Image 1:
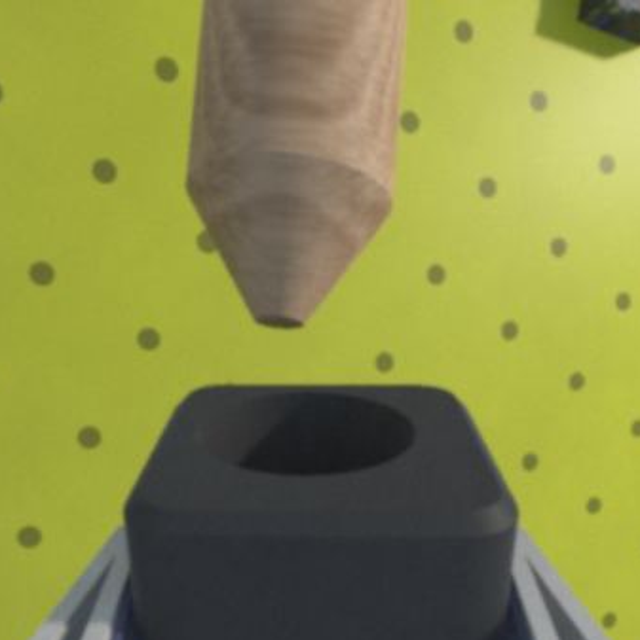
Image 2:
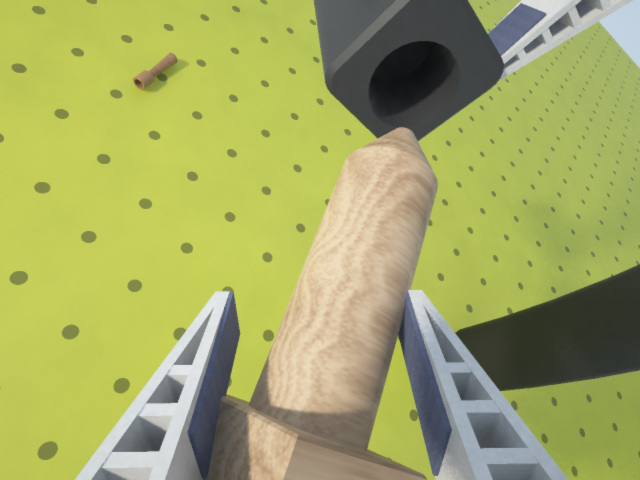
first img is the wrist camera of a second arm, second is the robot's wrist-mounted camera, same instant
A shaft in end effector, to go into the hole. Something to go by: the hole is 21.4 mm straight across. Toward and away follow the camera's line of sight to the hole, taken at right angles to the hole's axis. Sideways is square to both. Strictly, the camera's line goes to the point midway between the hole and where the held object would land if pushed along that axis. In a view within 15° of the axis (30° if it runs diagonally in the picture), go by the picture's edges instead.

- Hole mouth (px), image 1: [306, 428]
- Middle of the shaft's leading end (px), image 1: [279, 322]
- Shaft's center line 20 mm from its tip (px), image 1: [295, 133]
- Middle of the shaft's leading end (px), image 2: [403, 135]
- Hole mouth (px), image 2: [413, 88]
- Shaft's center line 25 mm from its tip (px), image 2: [373, 226]
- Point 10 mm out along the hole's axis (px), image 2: [423, 111]
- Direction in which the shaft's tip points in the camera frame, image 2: [0.34, -0.86, 0.38]
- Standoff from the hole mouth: 9 mm
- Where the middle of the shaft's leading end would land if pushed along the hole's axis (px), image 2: [396, 114]
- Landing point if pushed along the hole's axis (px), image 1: [280, 403]

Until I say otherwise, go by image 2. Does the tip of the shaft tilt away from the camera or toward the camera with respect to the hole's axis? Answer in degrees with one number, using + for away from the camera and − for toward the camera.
-4

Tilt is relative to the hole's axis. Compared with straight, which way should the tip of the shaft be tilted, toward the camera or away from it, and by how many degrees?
Away from the camera, 4°

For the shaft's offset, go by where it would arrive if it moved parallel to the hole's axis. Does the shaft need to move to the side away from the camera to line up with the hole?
No

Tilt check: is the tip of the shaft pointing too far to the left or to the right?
right

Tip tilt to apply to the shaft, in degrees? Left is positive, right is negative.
+28°

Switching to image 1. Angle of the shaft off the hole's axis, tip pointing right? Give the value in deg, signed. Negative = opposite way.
-5

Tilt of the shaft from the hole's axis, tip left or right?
Left
